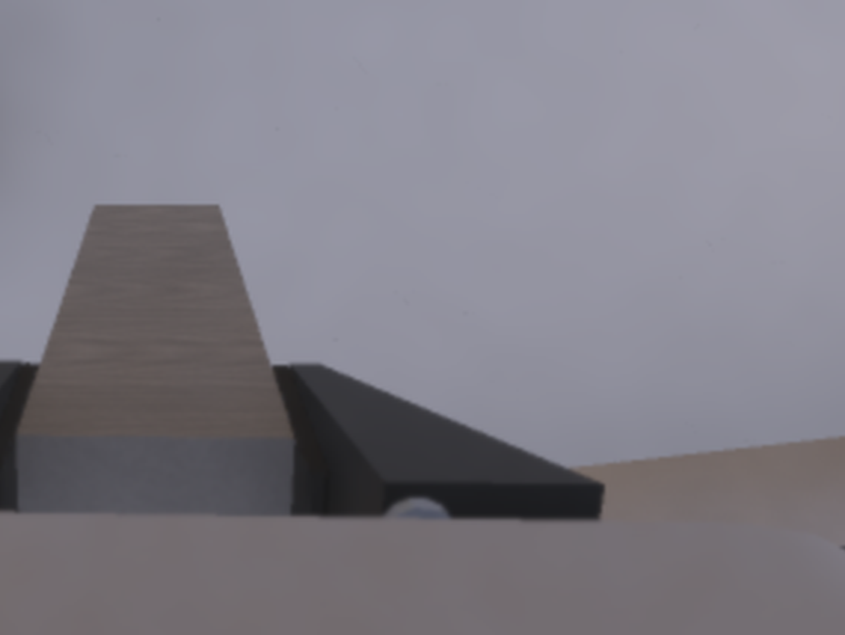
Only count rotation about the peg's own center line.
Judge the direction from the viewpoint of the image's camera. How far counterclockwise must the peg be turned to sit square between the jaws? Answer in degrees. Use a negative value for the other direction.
0.0
